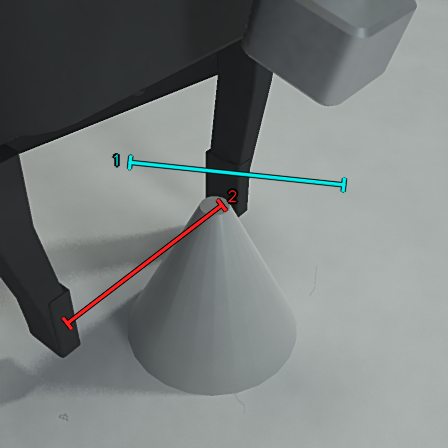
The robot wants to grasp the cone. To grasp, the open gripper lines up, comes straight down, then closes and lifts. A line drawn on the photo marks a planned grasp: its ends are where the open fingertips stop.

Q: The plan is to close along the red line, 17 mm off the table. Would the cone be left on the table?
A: Yes
